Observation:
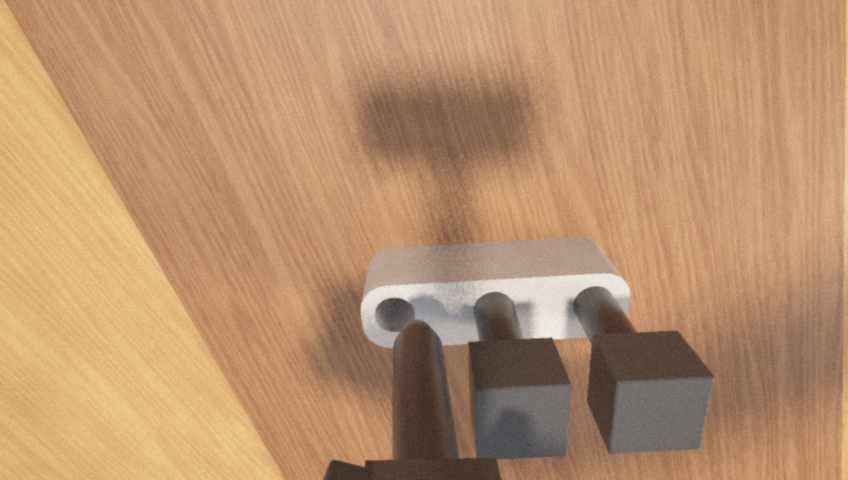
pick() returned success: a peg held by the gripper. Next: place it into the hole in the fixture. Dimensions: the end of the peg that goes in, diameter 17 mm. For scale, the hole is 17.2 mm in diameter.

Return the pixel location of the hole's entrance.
(394, 315)
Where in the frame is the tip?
(416, 332)
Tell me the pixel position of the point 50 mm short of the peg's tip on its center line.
(423, 426)
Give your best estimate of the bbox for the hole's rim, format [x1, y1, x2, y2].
[374, 297, 415, 332]
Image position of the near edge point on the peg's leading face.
(417, 319)
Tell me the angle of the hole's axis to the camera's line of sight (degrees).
32 degrees
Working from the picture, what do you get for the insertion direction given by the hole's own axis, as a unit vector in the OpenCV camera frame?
[-0.01, -0.41, 0.91]
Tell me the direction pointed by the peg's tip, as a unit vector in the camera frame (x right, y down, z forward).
[-0.05, -0.35, 0.94]
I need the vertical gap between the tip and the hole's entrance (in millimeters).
29 mm
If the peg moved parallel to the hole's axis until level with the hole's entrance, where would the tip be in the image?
(416, 292)
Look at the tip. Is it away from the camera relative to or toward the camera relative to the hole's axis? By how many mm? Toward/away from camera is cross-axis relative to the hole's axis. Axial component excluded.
Toward, 11 mm
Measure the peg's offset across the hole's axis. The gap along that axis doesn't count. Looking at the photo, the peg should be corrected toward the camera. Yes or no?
No
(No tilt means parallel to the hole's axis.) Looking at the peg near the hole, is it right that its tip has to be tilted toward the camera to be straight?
Yes
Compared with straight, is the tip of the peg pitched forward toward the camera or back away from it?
The tip is pitched back away from the camera.
